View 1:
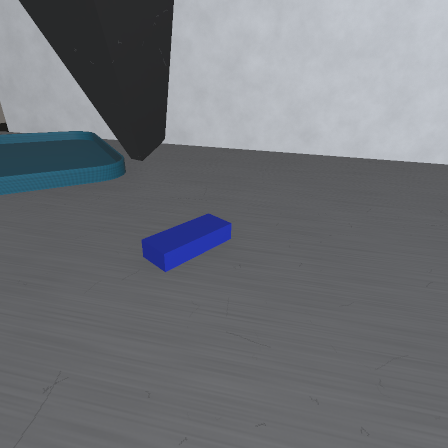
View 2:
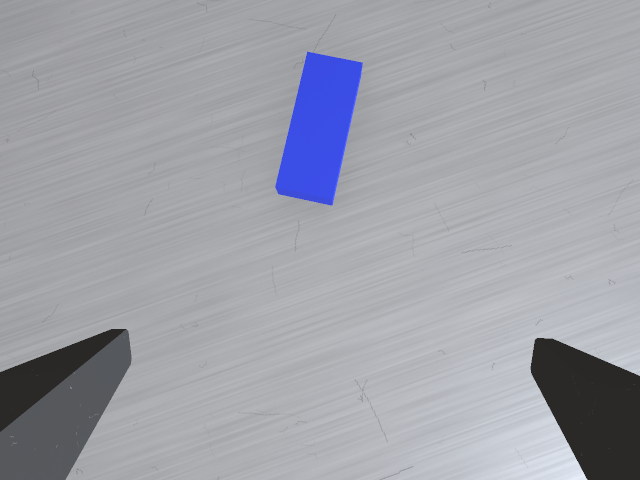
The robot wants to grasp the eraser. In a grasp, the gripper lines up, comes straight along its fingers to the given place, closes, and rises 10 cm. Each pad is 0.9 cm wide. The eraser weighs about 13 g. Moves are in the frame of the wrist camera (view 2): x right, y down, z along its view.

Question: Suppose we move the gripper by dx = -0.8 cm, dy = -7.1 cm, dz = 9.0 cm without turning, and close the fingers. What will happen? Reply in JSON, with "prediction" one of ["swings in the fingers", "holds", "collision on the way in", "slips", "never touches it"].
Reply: {"prediction": "holds"}

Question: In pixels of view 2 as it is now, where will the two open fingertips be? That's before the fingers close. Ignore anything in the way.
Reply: [195, 127] and [418, 130]
